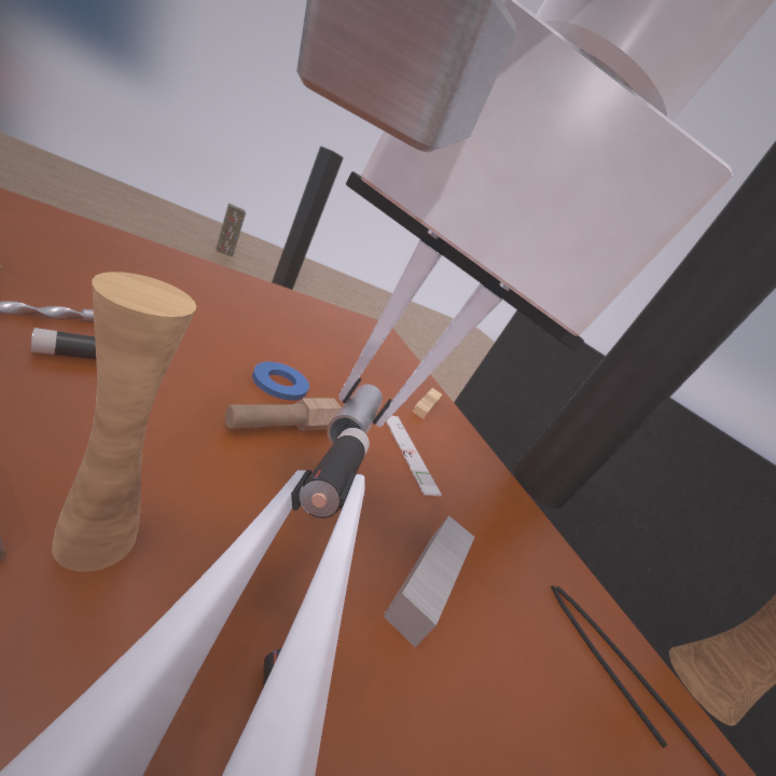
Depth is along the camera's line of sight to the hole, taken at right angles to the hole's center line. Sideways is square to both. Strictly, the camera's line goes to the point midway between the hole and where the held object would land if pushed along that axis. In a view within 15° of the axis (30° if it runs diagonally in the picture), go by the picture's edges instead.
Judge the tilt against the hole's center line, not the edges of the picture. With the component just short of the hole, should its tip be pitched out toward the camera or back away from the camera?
Out toward the camera
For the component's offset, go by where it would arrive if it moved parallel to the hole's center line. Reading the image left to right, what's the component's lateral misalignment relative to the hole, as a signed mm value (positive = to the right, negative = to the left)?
+5.3 mm
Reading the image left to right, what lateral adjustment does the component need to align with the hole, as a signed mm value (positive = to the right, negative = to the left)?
-5.3 mm
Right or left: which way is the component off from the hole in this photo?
It's off to the right.
